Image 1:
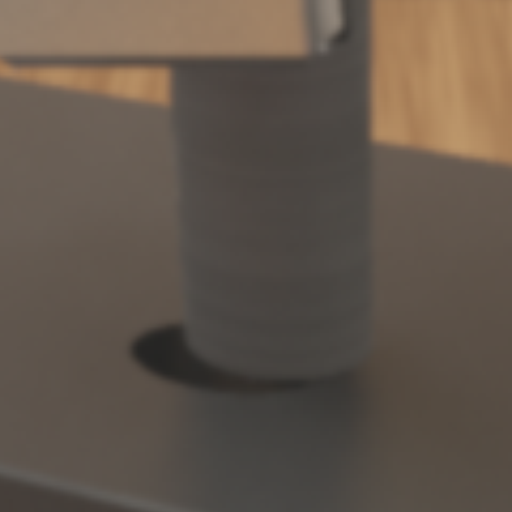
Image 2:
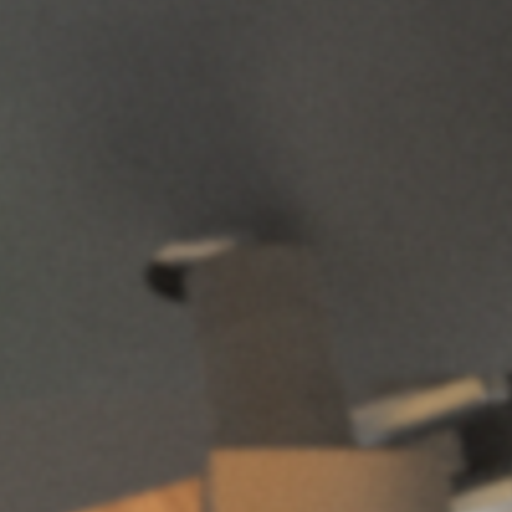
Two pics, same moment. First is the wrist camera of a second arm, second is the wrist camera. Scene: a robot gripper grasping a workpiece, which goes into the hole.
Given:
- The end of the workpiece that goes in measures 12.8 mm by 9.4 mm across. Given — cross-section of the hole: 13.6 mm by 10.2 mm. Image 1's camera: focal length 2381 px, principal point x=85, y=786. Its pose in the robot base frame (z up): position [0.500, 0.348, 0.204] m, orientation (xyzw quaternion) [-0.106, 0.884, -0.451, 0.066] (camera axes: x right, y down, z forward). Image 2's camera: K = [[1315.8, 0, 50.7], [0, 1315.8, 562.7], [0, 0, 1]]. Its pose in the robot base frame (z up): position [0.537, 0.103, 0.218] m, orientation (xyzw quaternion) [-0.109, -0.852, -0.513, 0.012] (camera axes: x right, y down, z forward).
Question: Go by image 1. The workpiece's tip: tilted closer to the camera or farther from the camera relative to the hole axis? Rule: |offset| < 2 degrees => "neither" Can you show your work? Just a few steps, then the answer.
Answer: If it were straight, the workpiece would be seen about 65° from end-on
It's seen about 57° from end-on
Its tail end leans 65 - 57 = 8° closer to the camera, so its tip points farther from the camera
Final answer: Farther
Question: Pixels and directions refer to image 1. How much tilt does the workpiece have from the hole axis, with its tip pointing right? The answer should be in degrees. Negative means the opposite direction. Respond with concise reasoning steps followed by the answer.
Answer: Tip at x=278, y=348
10 mm back along its center line: x=274, y=214
If it were straight, that would be at x=283, y=204
The difference has a component of 8.8 px left
At about 15.79 px/mm, that's 8.8 / 15.79 = 0.6 mm
Its tail end leans asin(0.6 / 10) = 3° that way, so its tip points right
Final answer: 3
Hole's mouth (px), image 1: x=227, y=356
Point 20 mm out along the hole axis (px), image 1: x=231, y=59
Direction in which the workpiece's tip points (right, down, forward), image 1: [0.08, 0.73, 0.68]
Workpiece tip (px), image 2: x=249, y=264
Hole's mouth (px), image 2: x=213, y=269
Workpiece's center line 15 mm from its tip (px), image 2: x=277, y=403
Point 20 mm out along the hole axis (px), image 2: x=255, y=439
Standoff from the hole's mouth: 0.7 mm
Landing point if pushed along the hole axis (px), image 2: x=247, y=259
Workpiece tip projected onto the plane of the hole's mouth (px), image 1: x=278, y=358
